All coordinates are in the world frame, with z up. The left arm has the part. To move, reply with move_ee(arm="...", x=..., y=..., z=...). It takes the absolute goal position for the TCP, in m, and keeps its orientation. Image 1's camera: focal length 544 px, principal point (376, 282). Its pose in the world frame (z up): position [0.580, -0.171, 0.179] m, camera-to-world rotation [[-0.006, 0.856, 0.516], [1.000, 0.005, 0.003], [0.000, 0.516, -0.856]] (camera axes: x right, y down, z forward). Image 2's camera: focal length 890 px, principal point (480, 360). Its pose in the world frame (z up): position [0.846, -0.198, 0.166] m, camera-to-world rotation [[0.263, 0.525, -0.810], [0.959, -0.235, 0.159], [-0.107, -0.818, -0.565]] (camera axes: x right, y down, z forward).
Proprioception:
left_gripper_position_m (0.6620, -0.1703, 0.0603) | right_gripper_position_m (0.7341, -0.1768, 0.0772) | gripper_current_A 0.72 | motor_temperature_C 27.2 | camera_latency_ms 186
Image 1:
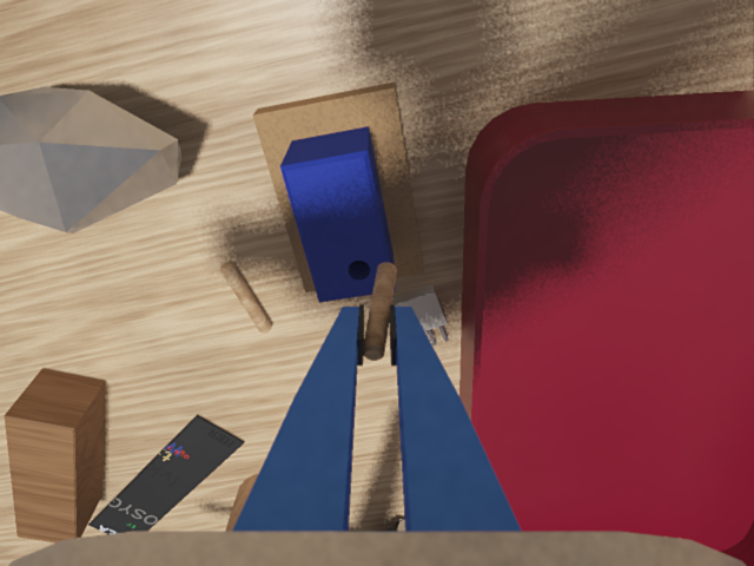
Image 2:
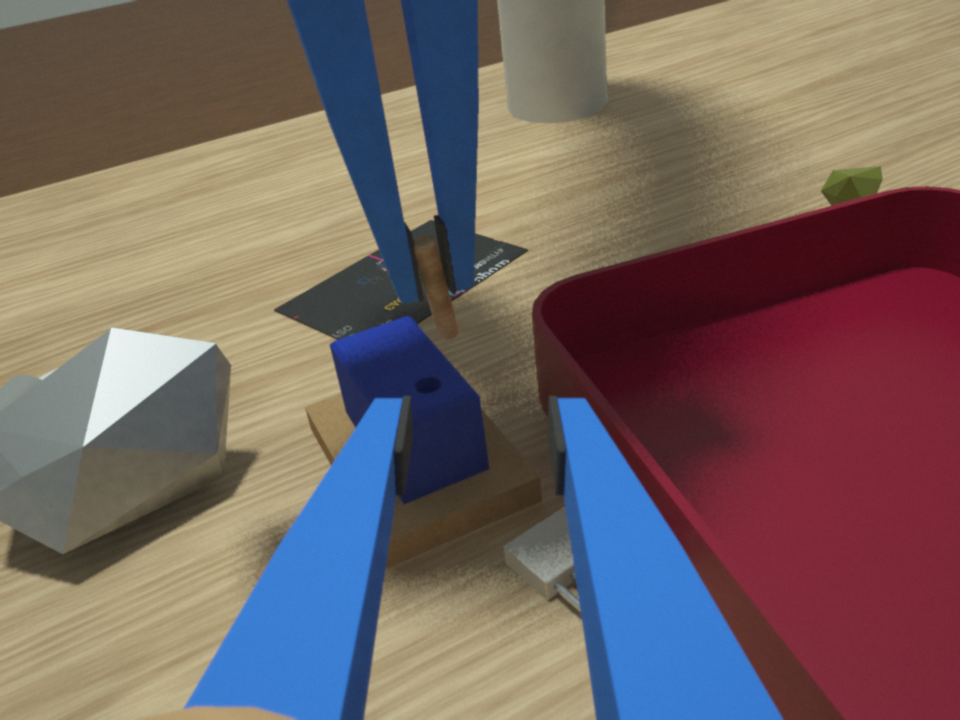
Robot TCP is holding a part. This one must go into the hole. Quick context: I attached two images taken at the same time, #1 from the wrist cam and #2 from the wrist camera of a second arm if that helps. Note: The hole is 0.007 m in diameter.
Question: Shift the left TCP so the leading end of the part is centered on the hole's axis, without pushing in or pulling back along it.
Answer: move_ee(arm="left", x=0.6683, y=-0.1787, z=0.0603)

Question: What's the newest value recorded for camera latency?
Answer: 186 ms
